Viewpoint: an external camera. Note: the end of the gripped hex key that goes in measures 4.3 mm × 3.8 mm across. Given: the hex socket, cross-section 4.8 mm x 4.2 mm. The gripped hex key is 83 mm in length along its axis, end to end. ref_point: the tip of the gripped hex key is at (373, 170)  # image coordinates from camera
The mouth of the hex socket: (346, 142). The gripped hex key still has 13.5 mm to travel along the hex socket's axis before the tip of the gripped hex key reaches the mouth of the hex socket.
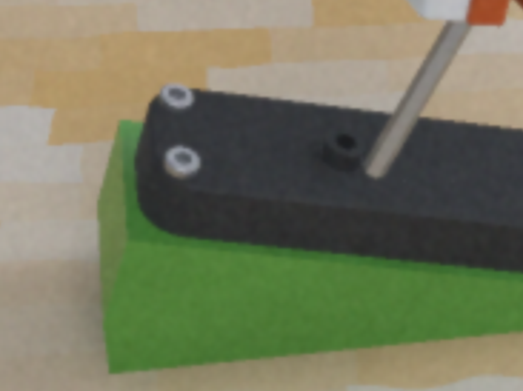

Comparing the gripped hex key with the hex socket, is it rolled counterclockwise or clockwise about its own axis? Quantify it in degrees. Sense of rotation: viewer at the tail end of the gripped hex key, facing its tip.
Unclear from this view: somewhere between 2° clockwise and 45° counterclockwise. A closer look or another angle would help.

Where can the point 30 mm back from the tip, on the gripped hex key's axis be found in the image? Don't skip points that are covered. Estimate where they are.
(444, 50)

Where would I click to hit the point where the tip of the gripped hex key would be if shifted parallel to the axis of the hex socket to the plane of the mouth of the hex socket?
(353, 223)

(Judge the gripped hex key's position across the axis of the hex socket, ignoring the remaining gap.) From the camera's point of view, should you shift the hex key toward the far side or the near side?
The far side

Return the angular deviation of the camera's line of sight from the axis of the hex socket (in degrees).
51°

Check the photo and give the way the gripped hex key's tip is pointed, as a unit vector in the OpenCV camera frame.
[-0.39, 0.74, 0.55]

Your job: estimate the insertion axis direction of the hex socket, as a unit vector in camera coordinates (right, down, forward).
[-0.26, 0.76, 0.60]

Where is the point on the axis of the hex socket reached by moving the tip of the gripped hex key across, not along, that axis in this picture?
(365, 90)

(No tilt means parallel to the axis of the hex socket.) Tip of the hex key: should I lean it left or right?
Right.

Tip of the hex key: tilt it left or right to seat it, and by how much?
Right by 8°

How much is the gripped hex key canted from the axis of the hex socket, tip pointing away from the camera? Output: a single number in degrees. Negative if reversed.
-3

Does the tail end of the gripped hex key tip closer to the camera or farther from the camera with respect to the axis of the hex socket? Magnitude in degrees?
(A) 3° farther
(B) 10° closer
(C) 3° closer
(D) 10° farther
A
